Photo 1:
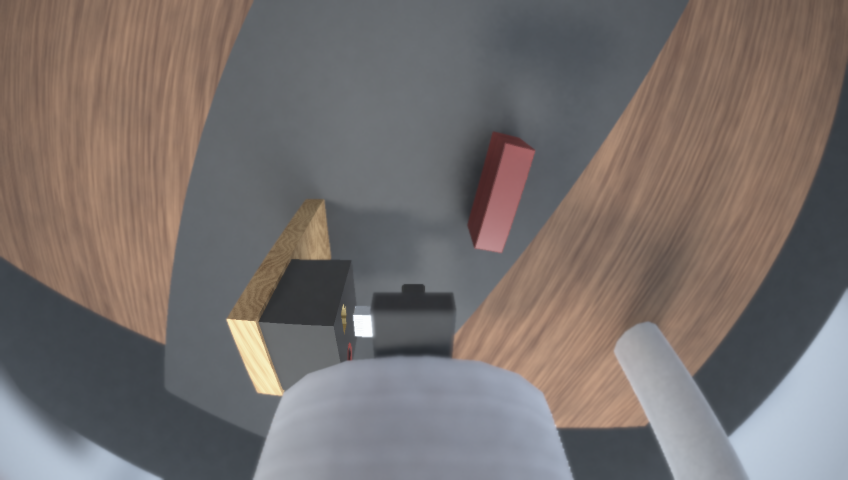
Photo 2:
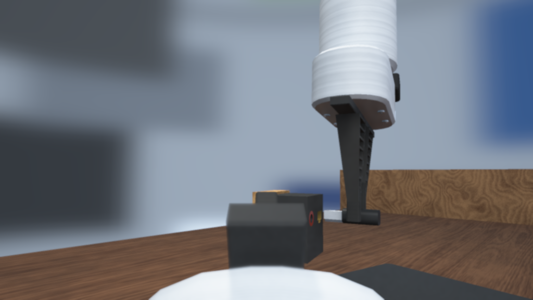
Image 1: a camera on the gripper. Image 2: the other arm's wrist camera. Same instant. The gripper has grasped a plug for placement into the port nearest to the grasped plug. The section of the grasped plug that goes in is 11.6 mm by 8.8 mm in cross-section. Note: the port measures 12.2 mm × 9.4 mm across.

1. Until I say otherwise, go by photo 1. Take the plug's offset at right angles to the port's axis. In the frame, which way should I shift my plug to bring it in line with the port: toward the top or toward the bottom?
top
